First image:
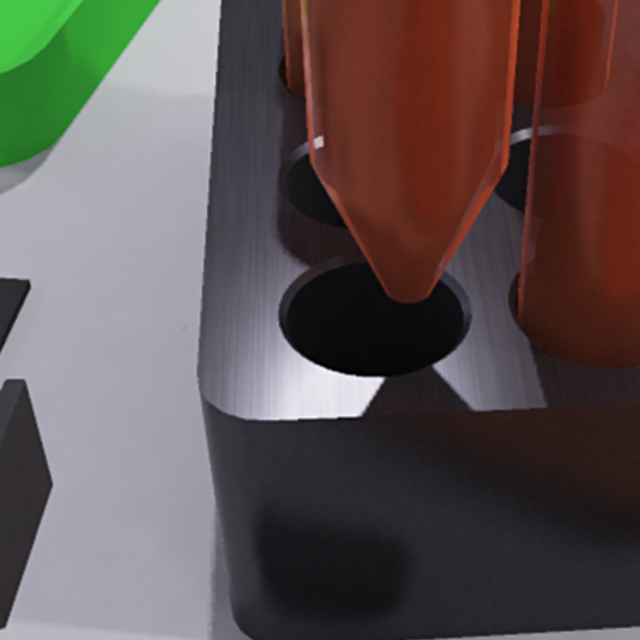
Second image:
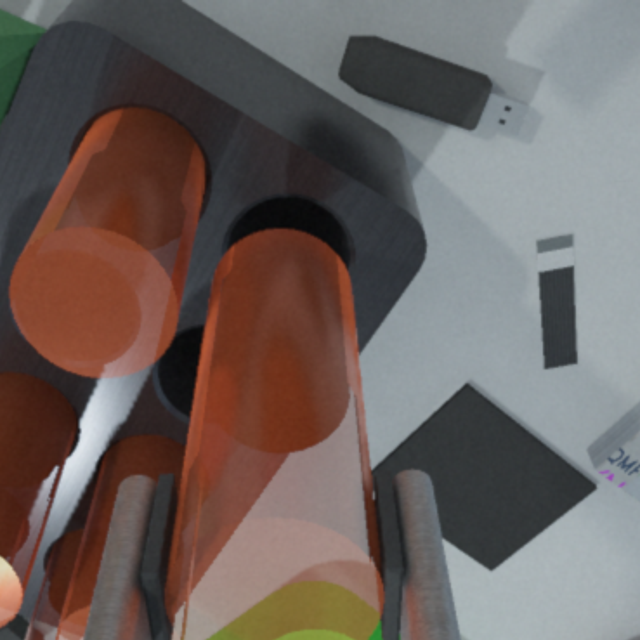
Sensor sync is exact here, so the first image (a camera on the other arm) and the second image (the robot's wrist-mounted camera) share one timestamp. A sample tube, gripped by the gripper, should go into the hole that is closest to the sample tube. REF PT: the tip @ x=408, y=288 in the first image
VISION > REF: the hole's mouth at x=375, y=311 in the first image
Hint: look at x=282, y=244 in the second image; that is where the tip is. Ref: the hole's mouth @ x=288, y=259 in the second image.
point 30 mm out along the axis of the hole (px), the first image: x=373, y=157
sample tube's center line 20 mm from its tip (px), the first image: x=409, y=181
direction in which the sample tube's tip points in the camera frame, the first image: [-0.04, 0.71, 0.71]
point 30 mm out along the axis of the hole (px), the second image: x=287, y=319
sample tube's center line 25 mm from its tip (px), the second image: x=281, y=295
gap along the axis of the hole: 9.8 mm
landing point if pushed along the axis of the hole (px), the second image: x=283, y=227
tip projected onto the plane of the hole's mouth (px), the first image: x=407, y=335

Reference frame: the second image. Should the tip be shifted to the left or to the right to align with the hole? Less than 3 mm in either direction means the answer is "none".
none

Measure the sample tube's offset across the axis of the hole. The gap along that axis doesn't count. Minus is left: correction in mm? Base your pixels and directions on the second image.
1.3 mm

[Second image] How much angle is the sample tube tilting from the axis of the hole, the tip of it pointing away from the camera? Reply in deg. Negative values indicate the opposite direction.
0

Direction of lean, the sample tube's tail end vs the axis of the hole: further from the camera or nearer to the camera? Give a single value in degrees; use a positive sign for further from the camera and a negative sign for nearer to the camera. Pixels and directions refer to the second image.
0

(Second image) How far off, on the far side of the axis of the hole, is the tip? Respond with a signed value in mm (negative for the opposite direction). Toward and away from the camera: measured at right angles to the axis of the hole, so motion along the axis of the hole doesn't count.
-7.7
